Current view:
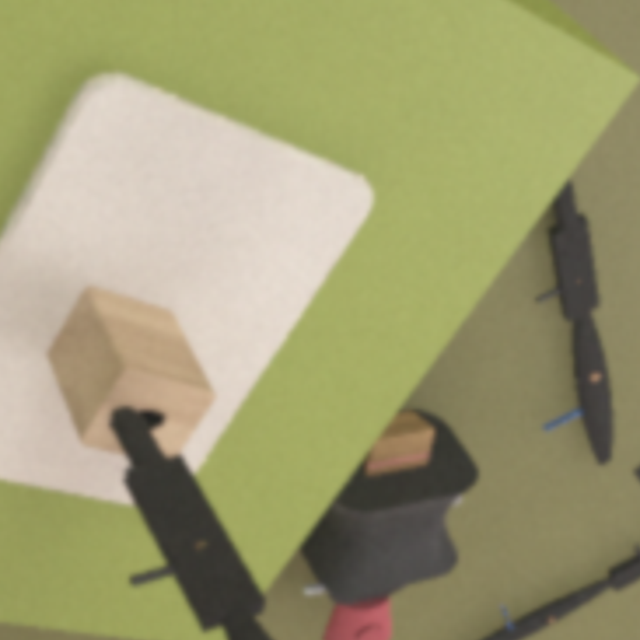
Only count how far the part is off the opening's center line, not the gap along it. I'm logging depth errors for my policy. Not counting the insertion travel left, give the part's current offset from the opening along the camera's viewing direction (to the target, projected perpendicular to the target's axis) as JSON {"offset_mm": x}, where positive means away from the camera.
{"offset_mm": -3.6}

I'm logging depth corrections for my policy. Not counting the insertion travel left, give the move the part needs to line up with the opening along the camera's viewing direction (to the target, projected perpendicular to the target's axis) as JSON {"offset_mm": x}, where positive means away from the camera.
{"offset_mm": 3.6}

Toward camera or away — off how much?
3.6 mm toward the camera.

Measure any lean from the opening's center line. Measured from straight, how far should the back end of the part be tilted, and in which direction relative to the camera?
6°, toward the camera

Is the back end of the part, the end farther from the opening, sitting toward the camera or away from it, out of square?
Away from it

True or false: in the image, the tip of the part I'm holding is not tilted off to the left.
False

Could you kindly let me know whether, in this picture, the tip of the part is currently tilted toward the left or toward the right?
The tip is tilted toward the left.

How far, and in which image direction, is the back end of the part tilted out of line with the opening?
4° to the right

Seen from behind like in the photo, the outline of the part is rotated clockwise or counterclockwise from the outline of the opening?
counterclockwise

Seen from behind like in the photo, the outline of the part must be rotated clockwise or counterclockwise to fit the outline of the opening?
clockwise

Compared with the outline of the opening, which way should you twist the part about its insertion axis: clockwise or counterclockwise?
Twist it clockwise.

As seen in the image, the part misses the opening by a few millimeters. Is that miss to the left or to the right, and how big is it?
To the left, 2.4 mm

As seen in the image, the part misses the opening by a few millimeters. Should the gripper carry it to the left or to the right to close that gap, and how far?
To the right, 2.4 mm
